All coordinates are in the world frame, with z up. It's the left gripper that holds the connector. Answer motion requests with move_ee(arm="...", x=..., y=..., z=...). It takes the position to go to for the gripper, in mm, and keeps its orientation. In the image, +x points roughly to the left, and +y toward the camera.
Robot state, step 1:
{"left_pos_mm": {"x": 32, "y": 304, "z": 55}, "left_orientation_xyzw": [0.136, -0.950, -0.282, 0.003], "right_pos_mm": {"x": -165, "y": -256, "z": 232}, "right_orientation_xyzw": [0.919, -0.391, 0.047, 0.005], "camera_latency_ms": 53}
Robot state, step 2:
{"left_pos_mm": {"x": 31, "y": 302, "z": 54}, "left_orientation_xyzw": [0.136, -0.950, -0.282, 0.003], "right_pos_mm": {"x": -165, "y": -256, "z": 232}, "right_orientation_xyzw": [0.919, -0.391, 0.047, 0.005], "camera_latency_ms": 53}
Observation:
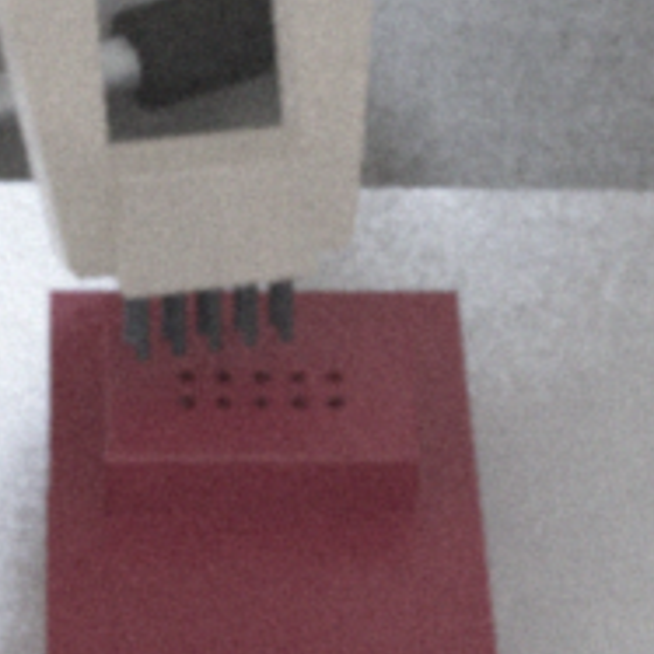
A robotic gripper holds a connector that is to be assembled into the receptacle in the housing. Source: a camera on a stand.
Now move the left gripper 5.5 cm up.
move_ee(arm="left", x=31, y=302, z=109)

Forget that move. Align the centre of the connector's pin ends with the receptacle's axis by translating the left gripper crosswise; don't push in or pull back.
move_ee(arm="left", x=26, y=305, z=54)
